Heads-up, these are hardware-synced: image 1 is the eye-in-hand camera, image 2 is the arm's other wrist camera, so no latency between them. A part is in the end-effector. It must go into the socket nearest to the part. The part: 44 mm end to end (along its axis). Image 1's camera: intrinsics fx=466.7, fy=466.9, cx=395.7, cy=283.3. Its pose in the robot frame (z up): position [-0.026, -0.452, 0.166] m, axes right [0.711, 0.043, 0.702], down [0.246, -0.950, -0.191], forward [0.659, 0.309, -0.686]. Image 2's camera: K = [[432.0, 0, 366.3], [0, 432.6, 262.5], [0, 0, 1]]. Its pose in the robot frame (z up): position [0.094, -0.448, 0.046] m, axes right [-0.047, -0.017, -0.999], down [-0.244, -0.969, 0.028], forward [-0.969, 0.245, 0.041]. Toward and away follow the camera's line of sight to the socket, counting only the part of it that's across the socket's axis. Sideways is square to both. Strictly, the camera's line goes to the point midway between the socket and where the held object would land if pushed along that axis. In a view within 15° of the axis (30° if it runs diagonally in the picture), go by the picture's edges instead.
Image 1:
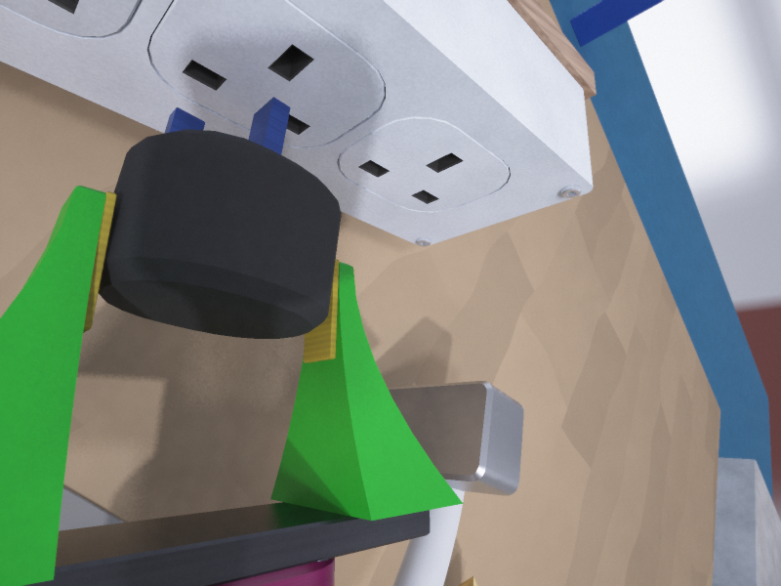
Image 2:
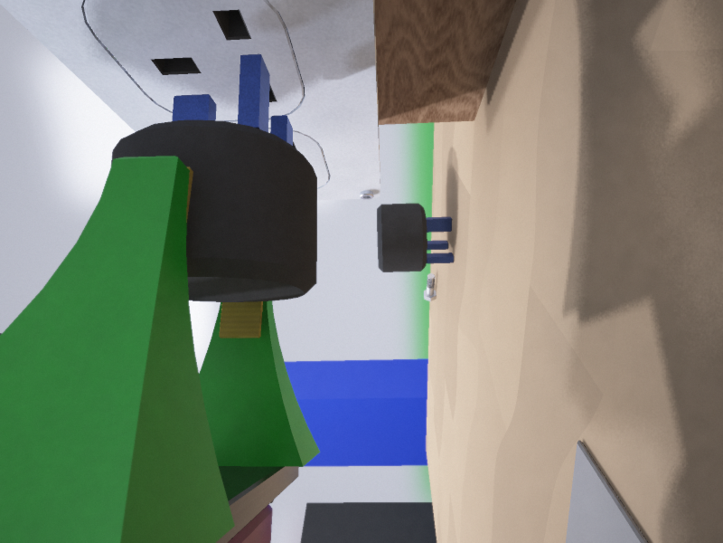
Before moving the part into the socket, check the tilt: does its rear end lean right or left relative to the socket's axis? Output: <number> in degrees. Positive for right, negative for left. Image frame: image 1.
-2

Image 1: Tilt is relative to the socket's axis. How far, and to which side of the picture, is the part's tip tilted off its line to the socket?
2° to the right
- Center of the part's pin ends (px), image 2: [228, 97]

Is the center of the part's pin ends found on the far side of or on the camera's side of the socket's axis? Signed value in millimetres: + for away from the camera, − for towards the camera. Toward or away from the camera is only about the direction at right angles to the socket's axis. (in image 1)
4.7

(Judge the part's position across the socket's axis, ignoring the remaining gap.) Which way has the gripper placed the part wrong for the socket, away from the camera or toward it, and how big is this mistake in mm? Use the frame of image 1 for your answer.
Away from the camera, 4.7 mm.
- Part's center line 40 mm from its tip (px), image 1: [217, 295]
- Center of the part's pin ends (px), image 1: [254, 124]
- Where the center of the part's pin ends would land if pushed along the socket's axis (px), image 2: [230, 64]
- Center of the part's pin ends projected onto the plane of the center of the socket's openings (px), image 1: [259, 92]
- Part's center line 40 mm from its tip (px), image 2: [219, 273]
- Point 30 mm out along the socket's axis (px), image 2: [198, 186]
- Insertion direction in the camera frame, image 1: [0.04, -0.95, 0.31]

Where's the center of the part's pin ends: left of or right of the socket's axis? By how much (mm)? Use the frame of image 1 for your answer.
Left, 2.2 mm

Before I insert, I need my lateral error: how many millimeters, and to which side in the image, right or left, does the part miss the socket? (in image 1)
2.2 mm, left
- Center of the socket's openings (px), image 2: [208, 64]
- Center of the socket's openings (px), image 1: [272, 81]

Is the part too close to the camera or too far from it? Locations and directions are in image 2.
Too close

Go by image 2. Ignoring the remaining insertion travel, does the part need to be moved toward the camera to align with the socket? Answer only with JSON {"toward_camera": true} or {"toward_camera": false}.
{"toward_camera": false}
